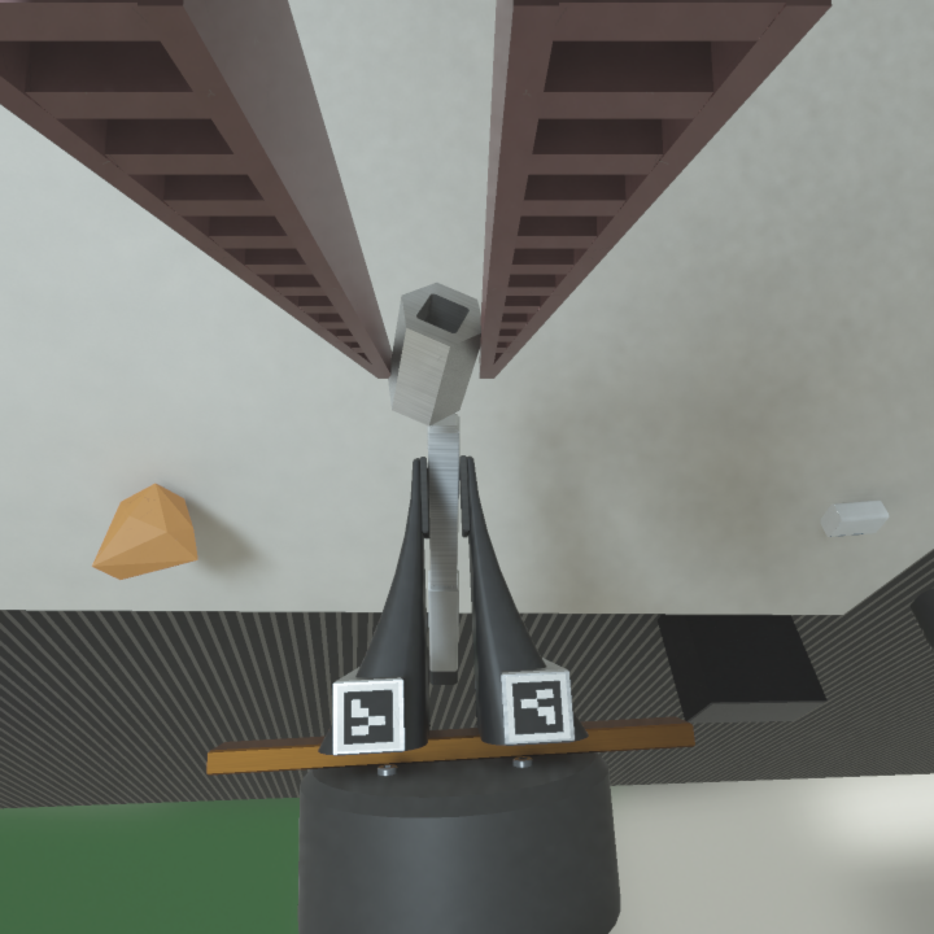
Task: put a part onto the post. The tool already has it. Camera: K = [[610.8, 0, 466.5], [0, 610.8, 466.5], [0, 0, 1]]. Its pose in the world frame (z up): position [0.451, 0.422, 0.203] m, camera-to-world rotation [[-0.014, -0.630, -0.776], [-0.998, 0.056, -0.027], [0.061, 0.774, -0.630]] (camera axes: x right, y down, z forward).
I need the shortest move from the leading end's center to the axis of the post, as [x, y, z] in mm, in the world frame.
[-2.5, -5.6, -9.3]
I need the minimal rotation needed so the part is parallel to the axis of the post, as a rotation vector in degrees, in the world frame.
[3, 19, 10]
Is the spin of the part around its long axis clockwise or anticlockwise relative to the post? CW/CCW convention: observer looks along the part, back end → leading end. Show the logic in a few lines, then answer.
Across its leading end, its midline runs from [390, 381] to [457, 410]
Matched to the post, that would run from [386, 390] to [459, 401]
So it's rolled about 20° clockwise
So: clockwise
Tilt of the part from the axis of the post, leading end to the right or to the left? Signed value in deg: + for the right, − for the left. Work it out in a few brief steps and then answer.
Leading end at [423, 395]
20 mm back along its center line: [436, 341]
If it were straight, that would be at [422, 325]
The difference has a component of 14.3 px to the right
At about 4.11 px/mm, that's 14.3 / 4.11 = 3.5 mm
Its back end leans asin(3.5 / 20) = 10° that way, so its leading end points to the left
So: -10
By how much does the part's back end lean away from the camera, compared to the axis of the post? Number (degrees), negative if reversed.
-19
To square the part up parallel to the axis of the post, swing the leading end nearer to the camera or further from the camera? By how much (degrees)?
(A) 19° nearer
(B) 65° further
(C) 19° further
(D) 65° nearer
A
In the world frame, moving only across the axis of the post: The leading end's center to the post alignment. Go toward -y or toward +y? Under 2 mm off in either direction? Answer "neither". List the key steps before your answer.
Move to the right ≈ 5.6 mm, along [-0.05, -1.00, 0.02]
Move further from the camera ≈ 9.7 mm, along [-0.24, -0.01, -0.97]
y: 5.6 × -1.0 + 9.7 × -0.01 = -5.7 mm
So: -y
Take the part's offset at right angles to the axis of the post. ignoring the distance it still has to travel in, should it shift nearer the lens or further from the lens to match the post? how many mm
further from the lens, 9.7 mm
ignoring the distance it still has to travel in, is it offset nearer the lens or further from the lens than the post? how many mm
nearer the lens, 9.7 mm
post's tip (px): [443, 419]
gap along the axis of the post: 13.9 mm
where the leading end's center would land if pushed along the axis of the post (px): [424, 438]
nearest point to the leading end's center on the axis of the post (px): [443, 377]
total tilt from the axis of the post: 21°
